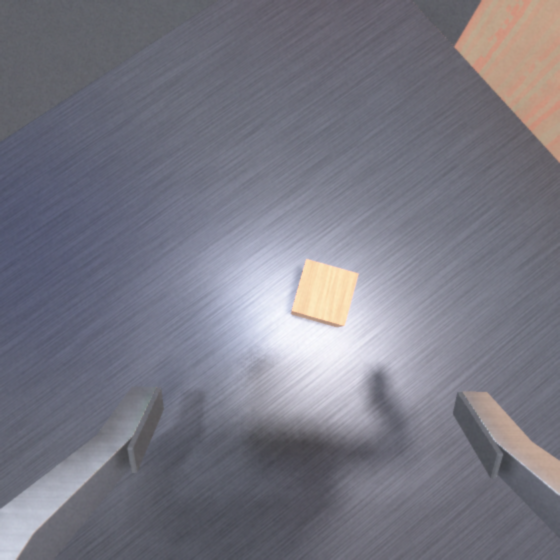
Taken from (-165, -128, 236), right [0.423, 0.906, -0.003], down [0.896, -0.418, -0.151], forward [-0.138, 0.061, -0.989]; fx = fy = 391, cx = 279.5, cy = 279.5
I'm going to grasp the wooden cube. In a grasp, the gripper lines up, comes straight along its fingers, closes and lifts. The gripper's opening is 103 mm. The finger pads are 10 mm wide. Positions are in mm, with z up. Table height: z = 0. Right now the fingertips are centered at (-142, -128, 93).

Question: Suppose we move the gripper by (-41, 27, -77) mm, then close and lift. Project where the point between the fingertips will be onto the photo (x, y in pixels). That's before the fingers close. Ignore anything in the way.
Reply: (310, 291)

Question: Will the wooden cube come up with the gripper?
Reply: Yes

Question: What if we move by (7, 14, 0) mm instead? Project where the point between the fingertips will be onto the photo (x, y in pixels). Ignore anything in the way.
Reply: (353, 401)

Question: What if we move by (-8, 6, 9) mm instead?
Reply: (315, 373)

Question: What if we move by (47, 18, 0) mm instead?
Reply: (416, 506)

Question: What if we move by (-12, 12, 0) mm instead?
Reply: (323, 355)
